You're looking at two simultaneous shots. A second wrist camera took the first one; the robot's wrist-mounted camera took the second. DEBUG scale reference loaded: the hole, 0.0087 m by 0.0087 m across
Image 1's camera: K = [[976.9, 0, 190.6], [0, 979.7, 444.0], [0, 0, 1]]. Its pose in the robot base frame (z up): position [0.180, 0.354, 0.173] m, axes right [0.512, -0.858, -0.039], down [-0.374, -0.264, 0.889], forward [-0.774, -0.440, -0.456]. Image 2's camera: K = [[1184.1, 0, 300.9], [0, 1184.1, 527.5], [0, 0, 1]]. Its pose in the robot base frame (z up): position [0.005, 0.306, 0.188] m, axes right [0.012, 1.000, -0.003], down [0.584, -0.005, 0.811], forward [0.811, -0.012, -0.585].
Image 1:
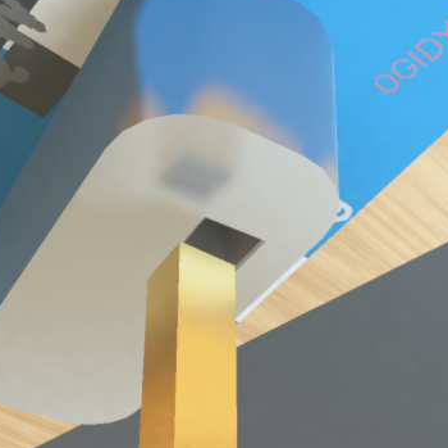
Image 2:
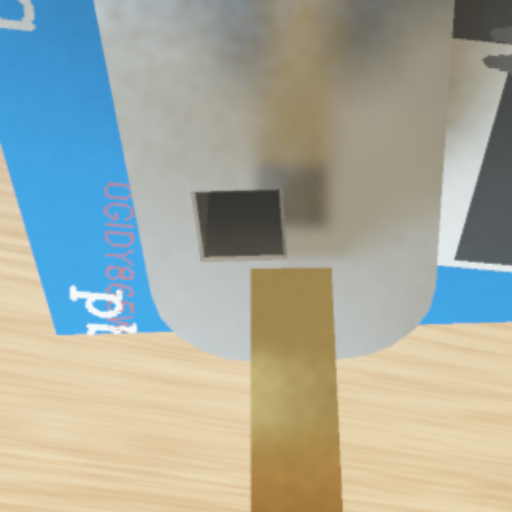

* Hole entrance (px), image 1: [217, 248]
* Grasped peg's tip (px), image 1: [190, 271]
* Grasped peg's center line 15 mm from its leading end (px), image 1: [188, 365]
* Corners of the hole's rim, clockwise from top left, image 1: [206, 219], [261, 241], [228, 275], [174, 254]
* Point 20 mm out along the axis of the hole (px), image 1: [213, 373]
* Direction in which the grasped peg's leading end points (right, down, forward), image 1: [0.02, -0.85, 0.53]
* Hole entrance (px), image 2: [240, 226]
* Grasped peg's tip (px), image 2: [291, 294]
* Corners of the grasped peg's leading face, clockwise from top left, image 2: [250, 267], [331, 266], [329, 319], [253, 321]
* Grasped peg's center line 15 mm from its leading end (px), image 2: [293, 411]
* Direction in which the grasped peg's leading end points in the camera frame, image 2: [-0.02, -0.86, 0.51]
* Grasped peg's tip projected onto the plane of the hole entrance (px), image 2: [291, 244]
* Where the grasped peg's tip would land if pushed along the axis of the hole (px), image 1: [193, 224]

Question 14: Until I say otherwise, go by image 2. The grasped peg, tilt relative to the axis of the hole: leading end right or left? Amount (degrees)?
2° left

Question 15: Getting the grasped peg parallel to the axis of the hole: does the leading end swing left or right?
Right

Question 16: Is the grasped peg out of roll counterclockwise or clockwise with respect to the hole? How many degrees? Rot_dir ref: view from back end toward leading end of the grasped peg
2° clockwise

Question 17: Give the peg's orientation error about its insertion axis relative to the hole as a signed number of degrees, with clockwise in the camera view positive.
2°

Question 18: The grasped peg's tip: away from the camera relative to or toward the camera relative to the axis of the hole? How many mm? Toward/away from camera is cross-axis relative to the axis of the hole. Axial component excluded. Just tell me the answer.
2.1 mm away

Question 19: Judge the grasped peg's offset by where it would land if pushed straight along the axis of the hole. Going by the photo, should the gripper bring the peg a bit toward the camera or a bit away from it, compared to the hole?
A bit toward the camera, 2.1 mm.

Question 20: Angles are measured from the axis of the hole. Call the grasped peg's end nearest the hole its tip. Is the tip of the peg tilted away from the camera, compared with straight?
No

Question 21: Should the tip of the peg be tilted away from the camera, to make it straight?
Yes

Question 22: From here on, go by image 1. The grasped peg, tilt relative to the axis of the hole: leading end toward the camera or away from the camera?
Away

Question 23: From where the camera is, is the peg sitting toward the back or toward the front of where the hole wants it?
front

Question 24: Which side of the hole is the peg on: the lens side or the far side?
the lens side

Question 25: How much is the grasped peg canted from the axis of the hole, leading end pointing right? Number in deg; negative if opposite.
-1

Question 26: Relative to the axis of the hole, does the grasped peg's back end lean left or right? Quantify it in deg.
1° right
